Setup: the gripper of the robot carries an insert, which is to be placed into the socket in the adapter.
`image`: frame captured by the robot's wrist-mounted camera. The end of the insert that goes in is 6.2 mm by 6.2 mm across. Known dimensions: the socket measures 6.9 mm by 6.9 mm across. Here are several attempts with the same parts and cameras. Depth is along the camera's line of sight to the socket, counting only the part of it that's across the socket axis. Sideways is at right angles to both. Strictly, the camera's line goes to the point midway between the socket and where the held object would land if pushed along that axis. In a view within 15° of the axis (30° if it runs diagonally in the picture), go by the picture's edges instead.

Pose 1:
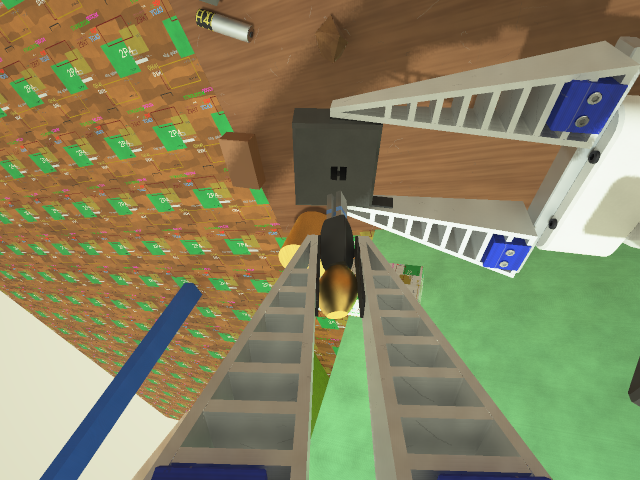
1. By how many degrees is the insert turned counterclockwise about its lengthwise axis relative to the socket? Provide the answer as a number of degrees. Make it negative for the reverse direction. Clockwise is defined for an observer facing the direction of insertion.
26.3

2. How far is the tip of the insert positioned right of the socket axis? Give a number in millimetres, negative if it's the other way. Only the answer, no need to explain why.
-1.0

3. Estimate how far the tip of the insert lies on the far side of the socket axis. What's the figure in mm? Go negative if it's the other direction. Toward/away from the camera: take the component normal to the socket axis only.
1.0

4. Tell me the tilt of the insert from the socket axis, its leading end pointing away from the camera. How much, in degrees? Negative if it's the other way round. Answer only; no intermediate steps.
-4.3

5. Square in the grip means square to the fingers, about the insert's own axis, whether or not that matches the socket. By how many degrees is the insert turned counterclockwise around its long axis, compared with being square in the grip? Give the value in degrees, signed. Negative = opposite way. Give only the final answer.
26.3

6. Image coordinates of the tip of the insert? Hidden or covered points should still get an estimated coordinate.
[336, 197]

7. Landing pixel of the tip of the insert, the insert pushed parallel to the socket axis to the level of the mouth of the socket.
[336, 175]

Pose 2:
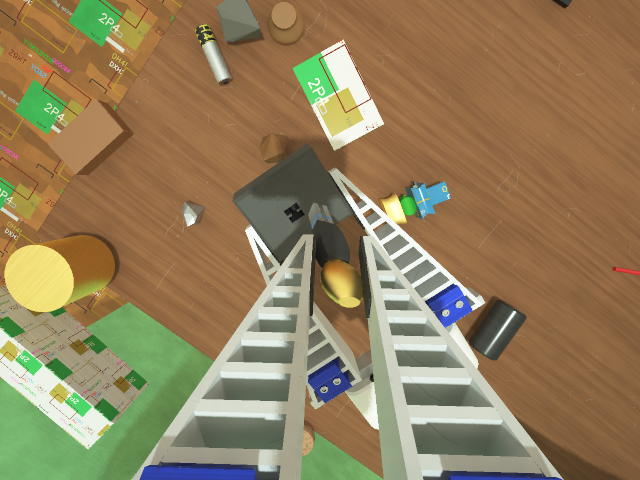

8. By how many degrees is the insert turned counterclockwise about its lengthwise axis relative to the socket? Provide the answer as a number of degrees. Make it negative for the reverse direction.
38.2

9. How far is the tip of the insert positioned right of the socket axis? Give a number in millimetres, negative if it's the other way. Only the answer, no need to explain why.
9.7

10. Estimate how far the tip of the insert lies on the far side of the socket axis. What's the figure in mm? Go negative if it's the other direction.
-0.8

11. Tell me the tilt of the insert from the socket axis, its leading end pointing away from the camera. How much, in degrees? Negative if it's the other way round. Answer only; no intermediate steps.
-12.9

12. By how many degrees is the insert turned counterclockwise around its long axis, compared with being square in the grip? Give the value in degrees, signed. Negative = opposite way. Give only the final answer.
-21.0

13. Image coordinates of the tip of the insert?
[317, 210]

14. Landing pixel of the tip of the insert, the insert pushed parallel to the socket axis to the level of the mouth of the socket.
[312, 202]

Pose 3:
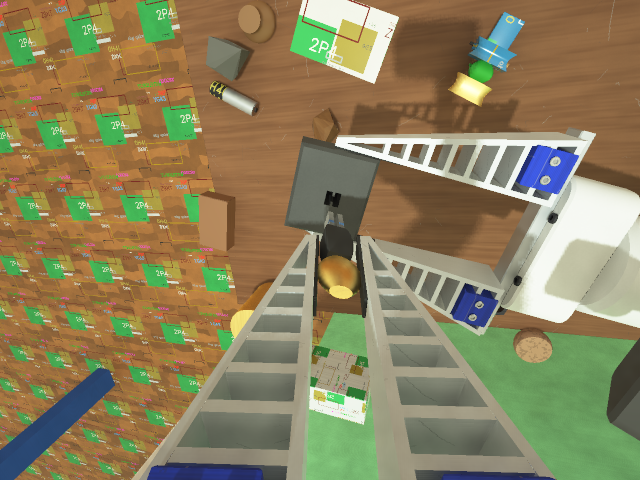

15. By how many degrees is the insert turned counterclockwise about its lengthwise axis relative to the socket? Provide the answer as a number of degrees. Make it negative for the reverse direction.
-3.3

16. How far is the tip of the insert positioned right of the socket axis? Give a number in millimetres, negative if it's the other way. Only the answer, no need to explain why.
-0.3

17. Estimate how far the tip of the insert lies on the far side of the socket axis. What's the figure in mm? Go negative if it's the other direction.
2.3

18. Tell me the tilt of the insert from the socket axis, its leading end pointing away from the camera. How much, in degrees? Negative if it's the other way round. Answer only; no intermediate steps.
-0.2

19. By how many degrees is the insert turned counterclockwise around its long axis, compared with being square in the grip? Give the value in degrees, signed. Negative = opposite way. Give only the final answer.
-15.5

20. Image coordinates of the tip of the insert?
[333, 219]

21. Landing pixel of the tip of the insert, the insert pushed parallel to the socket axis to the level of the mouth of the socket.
[332, 203]

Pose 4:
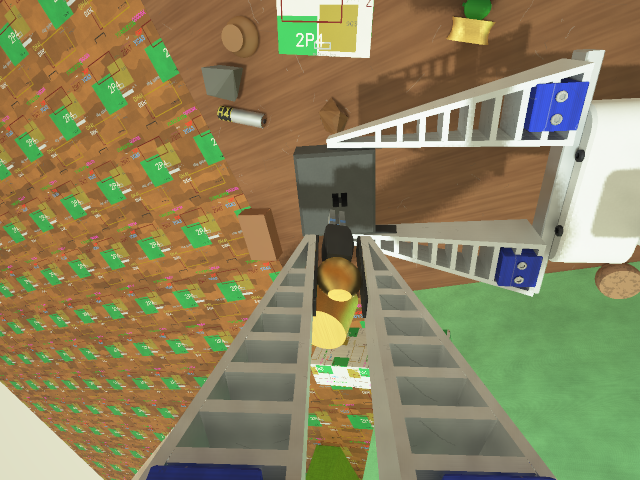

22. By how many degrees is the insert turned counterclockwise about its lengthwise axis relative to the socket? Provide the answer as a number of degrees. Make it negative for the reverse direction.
-13.1

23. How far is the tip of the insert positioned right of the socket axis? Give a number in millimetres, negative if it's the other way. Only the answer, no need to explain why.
-2.0

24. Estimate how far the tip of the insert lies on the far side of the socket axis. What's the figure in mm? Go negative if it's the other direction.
0.0

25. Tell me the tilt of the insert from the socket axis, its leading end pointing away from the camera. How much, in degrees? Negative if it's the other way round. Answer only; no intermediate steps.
0.6

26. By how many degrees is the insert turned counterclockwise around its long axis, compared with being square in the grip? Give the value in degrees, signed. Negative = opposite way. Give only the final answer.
-7.7

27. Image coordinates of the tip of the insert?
[335, 216]

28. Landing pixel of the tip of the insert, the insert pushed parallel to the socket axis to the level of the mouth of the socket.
[335, 200]
